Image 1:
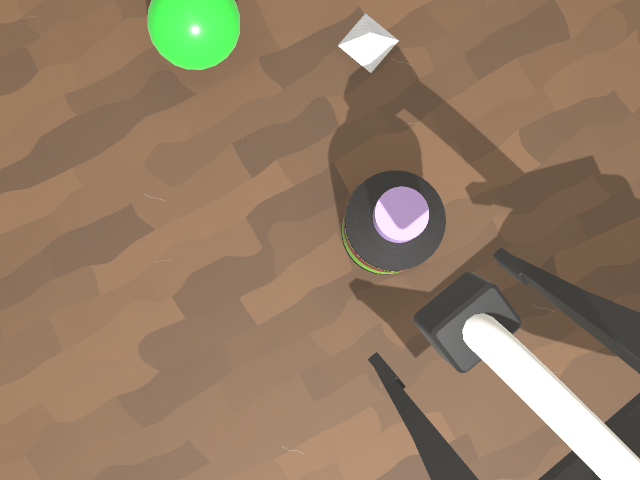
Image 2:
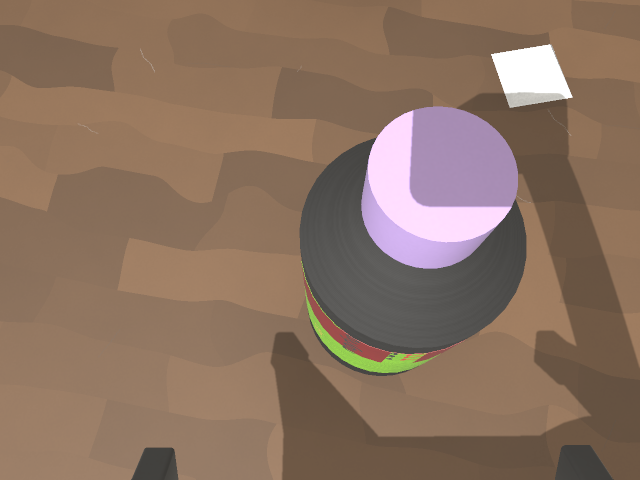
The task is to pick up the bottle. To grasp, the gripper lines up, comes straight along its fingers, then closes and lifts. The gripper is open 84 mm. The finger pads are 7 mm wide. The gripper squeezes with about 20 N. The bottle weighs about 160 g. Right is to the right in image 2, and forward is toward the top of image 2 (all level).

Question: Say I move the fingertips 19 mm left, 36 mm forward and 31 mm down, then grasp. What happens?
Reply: A finger hits the bottle on the way in.

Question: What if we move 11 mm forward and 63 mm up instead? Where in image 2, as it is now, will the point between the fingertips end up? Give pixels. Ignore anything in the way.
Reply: (409, 404)

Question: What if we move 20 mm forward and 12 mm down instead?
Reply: (360, 376)

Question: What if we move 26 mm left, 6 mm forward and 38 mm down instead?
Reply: (265, 432)

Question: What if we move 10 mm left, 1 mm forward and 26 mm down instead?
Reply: (322, 453)
